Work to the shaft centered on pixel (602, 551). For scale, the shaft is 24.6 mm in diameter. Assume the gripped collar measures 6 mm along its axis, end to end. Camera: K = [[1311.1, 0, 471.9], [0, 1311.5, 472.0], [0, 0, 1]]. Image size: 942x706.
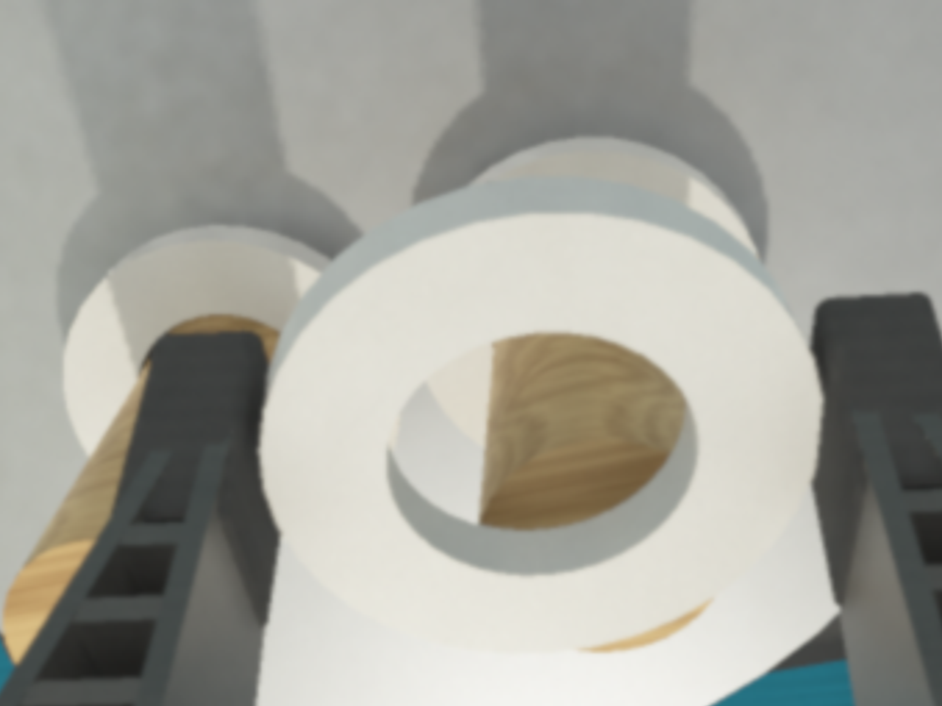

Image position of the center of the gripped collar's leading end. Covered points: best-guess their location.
(536,419)
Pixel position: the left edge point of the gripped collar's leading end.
(269,442)
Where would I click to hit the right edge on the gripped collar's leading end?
(802,395)
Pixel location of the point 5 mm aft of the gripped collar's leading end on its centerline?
(541,454)
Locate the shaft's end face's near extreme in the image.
(601,440)
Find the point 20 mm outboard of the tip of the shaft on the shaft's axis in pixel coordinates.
(611,684)
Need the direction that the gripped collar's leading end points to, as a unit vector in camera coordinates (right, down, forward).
[-0.05, -0.64, 0.77]
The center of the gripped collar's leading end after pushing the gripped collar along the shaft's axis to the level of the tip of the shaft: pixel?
(536,395)
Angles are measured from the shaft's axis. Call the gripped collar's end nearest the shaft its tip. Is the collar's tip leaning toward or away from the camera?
It's leaning toward the camera.
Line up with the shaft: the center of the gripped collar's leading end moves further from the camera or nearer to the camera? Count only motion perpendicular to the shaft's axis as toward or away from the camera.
further
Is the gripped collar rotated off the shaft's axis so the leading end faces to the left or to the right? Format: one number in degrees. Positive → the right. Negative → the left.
-5
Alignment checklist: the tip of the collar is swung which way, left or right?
left
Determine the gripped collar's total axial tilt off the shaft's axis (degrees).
11 deg
